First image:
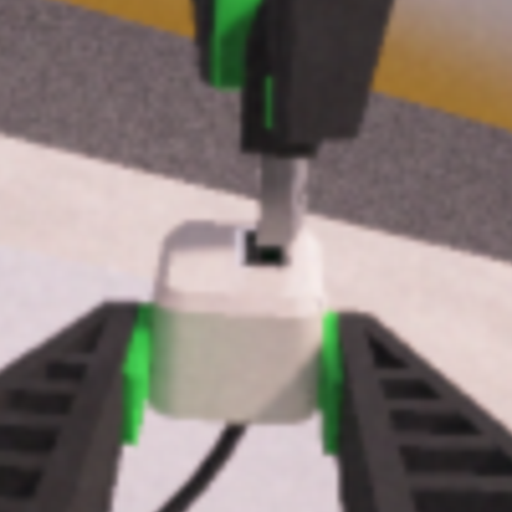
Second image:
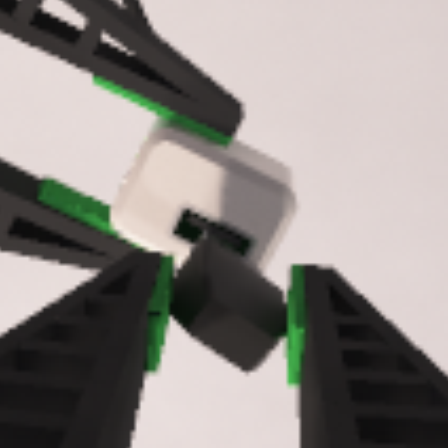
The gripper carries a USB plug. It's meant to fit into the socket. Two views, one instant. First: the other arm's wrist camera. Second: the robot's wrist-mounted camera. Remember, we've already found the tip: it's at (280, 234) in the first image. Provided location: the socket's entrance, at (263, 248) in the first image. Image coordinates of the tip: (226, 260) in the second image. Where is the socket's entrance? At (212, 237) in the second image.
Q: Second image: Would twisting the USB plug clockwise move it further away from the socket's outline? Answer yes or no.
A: Yes
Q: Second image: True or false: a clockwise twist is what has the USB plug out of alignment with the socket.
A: True
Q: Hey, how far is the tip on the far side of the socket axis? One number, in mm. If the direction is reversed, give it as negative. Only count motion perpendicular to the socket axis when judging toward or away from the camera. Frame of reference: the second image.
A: 3.4
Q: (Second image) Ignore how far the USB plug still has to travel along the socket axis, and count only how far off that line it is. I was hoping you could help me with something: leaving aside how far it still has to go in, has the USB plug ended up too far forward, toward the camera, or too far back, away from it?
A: back
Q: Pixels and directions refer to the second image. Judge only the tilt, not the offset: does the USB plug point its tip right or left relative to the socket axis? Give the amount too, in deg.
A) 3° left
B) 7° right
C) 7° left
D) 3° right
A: A
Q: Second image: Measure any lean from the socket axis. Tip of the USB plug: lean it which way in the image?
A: Right
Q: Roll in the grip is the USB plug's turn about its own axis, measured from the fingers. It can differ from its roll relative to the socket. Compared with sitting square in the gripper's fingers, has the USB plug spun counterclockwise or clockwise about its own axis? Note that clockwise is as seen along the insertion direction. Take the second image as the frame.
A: Clockwise
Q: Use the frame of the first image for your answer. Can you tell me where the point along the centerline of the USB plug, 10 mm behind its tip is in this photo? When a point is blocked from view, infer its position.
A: (285, 159)
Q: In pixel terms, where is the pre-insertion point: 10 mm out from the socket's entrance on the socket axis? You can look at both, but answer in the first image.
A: (267, 172)
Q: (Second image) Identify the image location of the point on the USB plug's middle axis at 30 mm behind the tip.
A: (230, 332)
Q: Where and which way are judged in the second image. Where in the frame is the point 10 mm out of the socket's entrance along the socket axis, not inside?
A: (209, 256)
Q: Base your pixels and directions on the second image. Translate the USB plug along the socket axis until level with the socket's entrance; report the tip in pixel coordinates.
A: (226, 259)
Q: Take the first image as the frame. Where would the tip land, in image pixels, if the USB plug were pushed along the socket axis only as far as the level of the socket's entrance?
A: (280, 238)
